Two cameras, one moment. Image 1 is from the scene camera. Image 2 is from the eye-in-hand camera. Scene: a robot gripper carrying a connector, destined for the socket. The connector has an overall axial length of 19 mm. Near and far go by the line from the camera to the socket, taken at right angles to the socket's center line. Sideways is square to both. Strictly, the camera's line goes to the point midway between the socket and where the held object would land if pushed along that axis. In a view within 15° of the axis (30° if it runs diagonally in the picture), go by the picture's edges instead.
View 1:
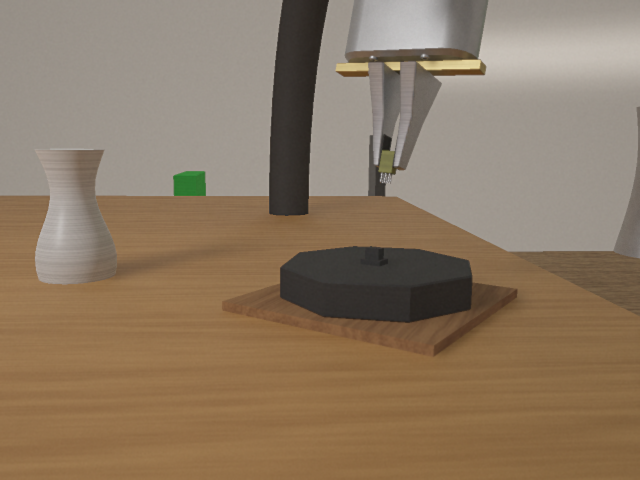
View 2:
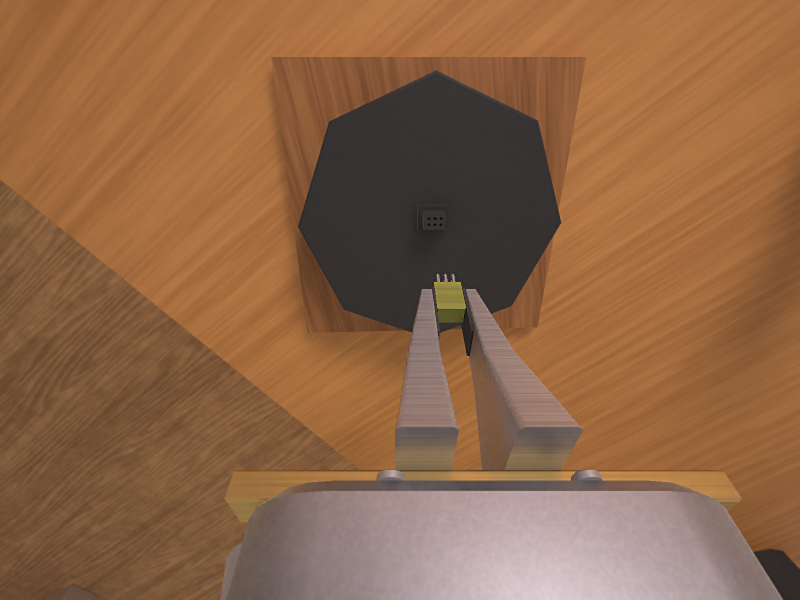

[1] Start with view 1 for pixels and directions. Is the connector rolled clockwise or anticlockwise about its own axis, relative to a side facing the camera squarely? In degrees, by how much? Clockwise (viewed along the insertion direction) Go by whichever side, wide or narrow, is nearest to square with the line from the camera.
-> Unclear from this view: somewhere between 61° clockwise and 14° clockwise. I'd look again from closer, or from another side.

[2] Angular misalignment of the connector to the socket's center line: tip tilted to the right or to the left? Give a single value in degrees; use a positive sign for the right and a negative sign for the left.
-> -8

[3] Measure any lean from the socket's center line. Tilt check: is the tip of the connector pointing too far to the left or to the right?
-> left

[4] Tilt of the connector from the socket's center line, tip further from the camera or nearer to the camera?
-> nearer

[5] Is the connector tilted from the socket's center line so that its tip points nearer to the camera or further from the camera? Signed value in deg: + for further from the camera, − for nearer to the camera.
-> -11

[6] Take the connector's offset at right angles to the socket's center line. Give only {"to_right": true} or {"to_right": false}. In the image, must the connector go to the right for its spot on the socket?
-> {"to_right": false}

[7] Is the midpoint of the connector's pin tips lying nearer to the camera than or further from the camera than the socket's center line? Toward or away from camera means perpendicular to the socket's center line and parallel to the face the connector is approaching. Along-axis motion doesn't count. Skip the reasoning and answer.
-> further

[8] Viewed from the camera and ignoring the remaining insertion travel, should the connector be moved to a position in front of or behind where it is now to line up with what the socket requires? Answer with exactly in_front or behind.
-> in_front
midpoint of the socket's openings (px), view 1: (374, 247)
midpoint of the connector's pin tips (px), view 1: (385, 183)
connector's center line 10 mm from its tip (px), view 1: (388, 166)
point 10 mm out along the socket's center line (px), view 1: (375, 231)
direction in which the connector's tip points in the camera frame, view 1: [-0.17, 0.99, 0.00]
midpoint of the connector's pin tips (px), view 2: (444, 278)
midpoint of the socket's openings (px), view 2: (434, 222)
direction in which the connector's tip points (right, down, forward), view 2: [0.00, -0.64, 0.77]
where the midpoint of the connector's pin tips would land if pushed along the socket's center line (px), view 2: (431, 244)
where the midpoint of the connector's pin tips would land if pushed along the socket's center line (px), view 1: (383, 245)

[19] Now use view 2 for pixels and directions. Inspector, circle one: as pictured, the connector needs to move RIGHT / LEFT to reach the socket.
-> Right

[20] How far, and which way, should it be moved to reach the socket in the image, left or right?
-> 4.9 mm right
